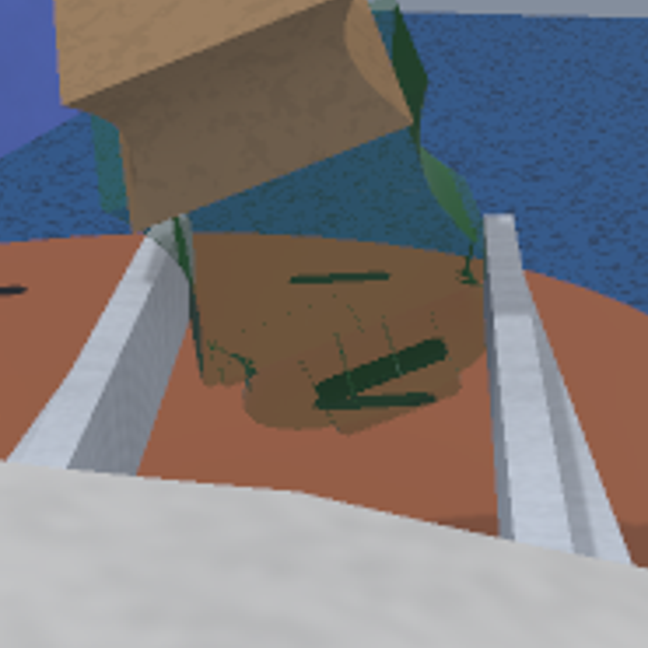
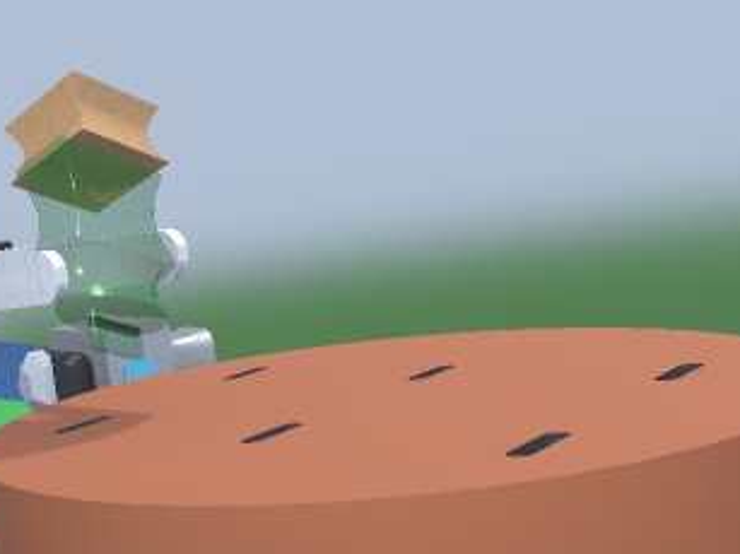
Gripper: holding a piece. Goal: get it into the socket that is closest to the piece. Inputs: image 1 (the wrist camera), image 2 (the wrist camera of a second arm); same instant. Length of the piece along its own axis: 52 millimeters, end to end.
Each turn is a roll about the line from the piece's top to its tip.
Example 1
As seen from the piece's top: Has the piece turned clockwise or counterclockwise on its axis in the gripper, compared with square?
counterclockwise
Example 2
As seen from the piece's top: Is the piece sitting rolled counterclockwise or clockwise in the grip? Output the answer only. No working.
counterclockwise
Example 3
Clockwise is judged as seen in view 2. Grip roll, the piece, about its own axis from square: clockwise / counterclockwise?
clockwise
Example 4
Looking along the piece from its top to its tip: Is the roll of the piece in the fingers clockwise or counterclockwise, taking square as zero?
counterclockwise
